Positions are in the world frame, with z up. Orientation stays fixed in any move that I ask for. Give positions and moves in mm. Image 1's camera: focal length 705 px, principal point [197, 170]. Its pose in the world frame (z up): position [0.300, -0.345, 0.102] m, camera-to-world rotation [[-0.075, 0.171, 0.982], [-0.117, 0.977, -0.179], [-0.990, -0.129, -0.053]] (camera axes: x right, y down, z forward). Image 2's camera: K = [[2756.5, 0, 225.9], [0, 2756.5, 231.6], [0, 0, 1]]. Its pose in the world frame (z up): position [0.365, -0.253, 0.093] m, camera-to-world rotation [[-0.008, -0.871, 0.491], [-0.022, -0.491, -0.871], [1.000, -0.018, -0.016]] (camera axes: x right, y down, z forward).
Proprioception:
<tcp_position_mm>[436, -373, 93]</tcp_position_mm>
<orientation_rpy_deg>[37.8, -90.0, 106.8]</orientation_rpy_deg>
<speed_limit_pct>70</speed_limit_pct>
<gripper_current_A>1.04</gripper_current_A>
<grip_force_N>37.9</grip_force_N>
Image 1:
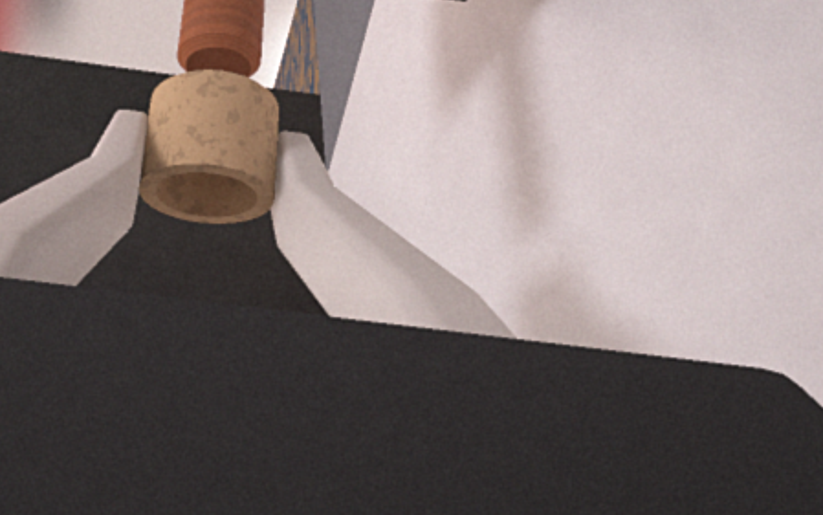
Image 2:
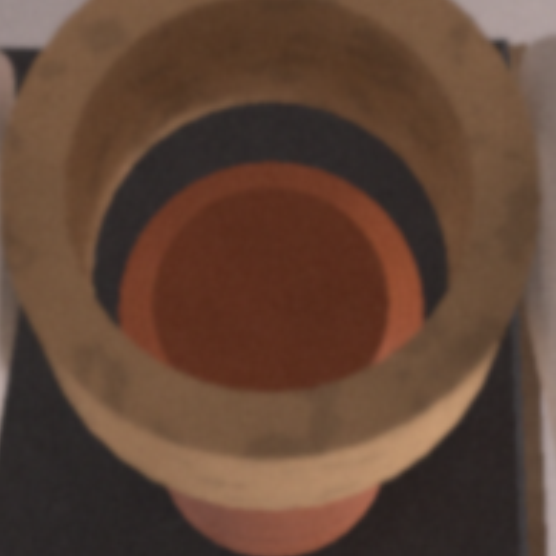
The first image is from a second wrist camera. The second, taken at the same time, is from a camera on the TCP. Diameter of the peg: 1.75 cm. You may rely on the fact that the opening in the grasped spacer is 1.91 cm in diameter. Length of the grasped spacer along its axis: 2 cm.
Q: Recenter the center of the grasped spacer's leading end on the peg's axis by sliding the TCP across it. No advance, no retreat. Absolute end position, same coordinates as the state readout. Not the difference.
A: [436, -373, 93]
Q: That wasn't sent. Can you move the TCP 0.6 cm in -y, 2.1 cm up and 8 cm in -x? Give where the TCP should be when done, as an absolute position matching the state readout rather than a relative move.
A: [356, -379, 114]
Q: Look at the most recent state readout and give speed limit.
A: 70%
